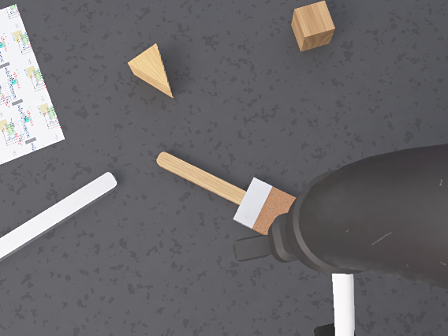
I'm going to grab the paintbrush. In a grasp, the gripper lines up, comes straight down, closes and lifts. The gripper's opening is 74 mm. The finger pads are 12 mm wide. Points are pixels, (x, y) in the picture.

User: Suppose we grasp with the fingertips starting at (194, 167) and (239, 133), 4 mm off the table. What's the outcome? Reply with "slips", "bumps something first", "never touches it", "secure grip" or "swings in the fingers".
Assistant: bumps something first
